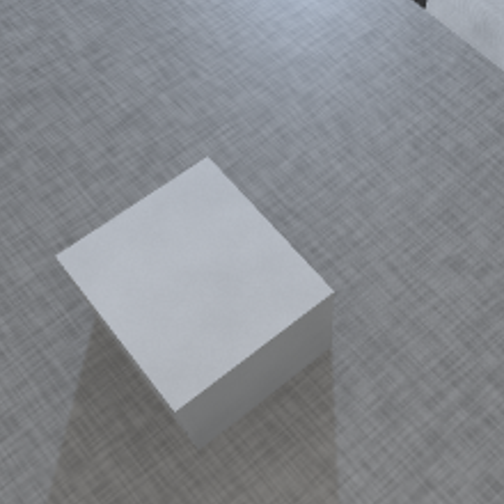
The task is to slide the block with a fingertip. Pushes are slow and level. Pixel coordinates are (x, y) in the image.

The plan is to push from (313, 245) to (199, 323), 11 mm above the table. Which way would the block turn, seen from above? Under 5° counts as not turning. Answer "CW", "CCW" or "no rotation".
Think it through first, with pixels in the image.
In the image, it goes mostly left.
The center of mass is at (203, 304). Projected to the push's height, it's at (207, 317).
The push's line passes through the center of mass.
Pushing left, through the center of mass, slides it with almost no turn.
Answer: no rotation
